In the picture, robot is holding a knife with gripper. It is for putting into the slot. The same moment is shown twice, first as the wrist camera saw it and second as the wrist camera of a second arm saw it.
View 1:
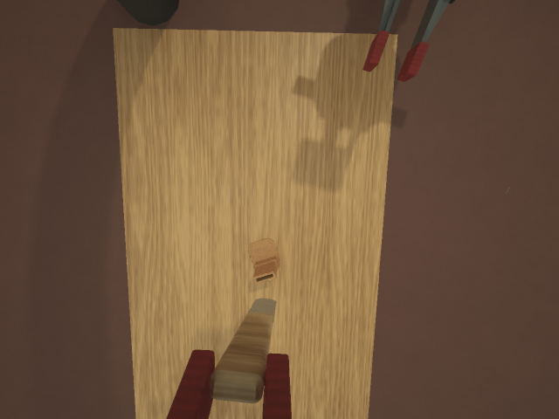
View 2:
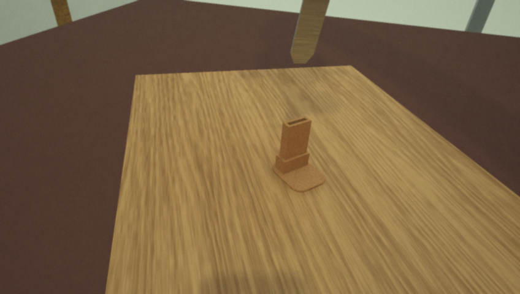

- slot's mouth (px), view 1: [264, 277]
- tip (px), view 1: [266, 299]
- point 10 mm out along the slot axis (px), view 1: [263, 281]
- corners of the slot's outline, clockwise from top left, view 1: [255, 278], [272, 273], [273, 276], [256, 281]
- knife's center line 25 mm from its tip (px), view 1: [264, 306]
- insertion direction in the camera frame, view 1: [0.00, -0.12, 0.99]
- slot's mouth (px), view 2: [297, 121]
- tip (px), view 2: [299, 63]
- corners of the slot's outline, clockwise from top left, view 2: [287, 122], [304, 117], [307, 119], [289, 124]
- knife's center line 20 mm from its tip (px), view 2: [306, 38]
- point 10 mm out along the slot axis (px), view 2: [298, 110]
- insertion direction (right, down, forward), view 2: [-0.05, 0.82, 0.57]
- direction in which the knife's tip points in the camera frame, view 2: [-0.13, 0.65, 0.75]
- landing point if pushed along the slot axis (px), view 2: [292, 123]
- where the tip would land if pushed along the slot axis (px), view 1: [269, 276]

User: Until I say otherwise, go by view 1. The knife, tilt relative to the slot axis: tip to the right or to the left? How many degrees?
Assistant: 3° right

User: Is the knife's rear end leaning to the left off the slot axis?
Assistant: yes

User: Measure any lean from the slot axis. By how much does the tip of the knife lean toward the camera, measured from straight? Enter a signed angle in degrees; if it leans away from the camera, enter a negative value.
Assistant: -15°

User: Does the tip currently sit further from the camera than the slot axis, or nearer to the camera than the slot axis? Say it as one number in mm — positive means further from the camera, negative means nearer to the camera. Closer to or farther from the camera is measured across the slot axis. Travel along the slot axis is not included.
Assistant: -2.8

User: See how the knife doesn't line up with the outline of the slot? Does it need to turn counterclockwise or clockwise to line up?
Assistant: counterclockwise

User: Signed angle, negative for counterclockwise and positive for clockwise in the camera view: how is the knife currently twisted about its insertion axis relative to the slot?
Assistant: 22°

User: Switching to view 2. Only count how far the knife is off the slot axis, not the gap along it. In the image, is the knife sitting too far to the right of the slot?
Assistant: No
